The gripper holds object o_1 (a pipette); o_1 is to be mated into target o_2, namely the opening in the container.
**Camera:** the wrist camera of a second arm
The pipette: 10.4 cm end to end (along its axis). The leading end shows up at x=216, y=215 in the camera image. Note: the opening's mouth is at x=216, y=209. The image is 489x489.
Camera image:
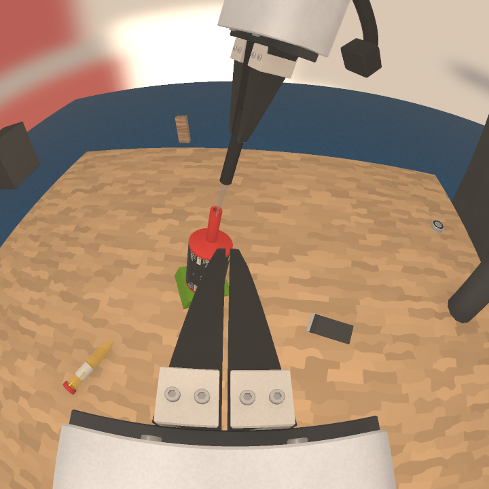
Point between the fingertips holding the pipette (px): x=237, y=138
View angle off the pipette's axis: 52°
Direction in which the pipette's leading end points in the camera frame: [-0.26, 0.70, 0.67]
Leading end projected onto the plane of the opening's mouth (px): x=216, y=216
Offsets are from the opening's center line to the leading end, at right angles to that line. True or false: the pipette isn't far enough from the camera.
True
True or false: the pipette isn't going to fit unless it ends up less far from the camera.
False
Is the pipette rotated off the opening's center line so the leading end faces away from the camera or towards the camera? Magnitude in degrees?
Away, 1°
